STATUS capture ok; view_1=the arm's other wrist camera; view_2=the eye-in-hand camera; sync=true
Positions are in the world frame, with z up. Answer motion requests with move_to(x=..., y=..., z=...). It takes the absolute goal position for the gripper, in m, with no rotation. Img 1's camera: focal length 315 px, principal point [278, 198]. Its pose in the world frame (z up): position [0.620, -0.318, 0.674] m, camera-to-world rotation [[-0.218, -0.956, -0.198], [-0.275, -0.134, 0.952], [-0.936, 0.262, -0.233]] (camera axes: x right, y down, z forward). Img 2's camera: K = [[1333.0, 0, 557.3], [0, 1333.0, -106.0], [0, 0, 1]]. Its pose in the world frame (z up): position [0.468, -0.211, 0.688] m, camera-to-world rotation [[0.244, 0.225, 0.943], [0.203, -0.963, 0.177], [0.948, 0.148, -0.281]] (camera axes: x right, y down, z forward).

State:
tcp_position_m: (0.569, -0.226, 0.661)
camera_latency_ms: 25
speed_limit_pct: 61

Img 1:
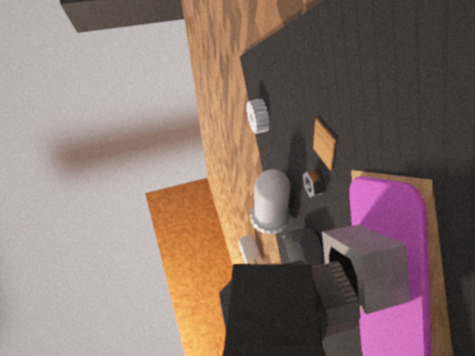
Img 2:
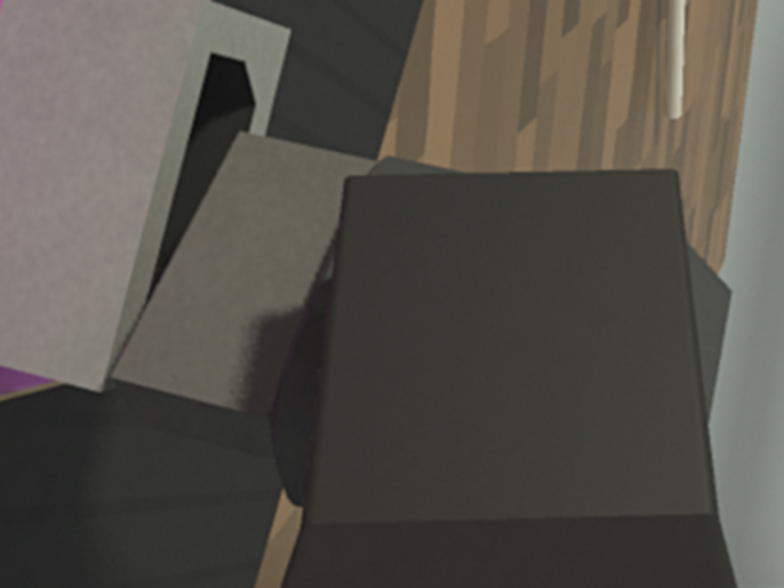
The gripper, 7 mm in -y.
move_to(x=0.569, y=-0.233, z=0.661)
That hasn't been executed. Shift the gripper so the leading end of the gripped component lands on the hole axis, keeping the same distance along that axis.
move_to(x=0.573, y=-0.219, z=0.661)
